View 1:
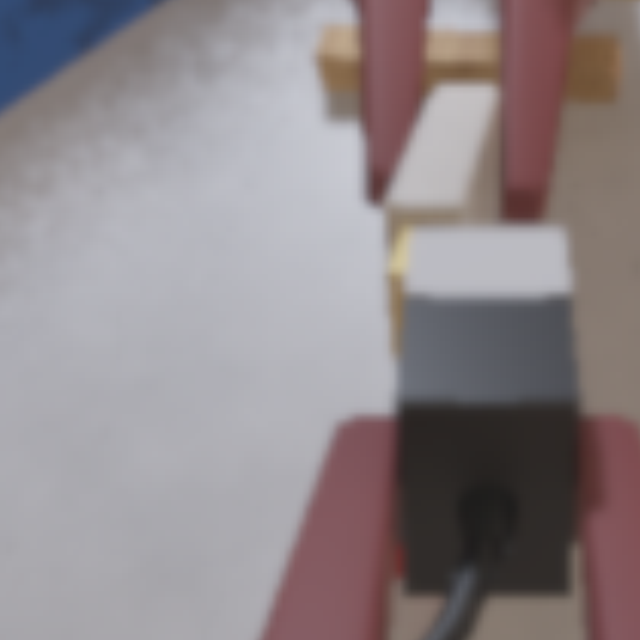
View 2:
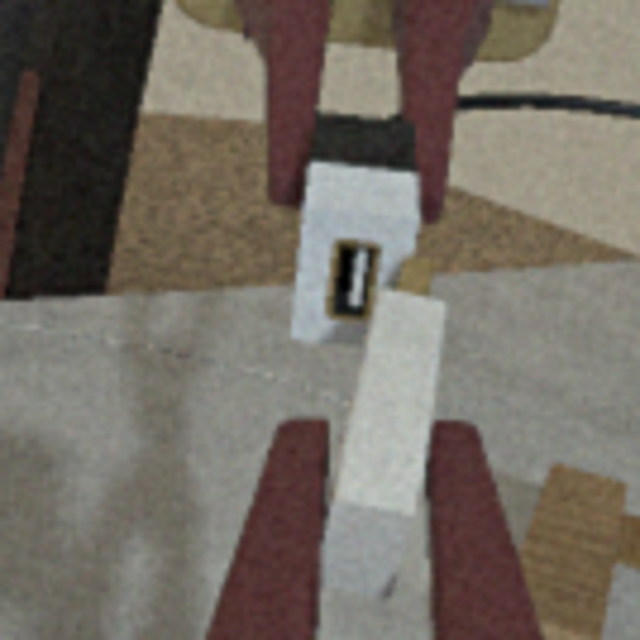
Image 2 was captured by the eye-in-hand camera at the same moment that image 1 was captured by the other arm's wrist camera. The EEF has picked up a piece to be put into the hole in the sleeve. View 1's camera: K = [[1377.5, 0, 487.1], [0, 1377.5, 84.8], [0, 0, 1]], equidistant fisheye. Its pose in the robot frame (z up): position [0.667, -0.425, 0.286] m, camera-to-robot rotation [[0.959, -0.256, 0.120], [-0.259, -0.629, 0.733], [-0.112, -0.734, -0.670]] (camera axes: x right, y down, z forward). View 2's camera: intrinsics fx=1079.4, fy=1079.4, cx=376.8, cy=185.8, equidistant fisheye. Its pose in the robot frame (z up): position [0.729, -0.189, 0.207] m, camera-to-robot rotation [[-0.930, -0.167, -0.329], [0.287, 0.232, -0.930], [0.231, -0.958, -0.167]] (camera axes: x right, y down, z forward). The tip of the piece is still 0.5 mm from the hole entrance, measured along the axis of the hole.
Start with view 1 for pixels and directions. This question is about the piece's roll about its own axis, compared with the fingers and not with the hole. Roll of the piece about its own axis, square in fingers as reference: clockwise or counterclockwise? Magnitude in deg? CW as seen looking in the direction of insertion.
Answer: clockwise, 9°

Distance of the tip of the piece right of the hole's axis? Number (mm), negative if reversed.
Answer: -8.7

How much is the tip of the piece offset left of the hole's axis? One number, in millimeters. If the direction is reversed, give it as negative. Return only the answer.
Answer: 8.7

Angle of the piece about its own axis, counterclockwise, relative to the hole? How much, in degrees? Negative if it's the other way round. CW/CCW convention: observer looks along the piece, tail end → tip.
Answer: -2

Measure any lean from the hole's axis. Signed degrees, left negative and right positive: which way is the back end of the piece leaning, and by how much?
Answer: +7°

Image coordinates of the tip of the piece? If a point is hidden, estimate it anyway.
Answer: (408, 321)

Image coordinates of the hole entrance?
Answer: (487, 323)

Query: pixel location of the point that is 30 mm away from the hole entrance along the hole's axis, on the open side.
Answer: (487, 197)

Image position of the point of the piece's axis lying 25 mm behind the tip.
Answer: (442, 217)

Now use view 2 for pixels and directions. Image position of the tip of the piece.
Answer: (411, 289)

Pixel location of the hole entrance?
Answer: (352, 281)

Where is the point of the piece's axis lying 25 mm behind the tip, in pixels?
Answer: (391, 401)

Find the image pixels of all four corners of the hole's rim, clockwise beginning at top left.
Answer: (339, 243), (374, 247), (364, 317), (330, 314)

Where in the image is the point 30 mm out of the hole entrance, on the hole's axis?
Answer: (345, 419)

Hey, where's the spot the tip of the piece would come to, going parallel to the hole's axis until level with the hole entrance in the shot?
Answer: (411, 288)

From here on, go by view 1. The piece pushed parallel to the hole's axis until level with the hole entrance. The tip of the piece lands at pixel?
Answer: (408, 323)
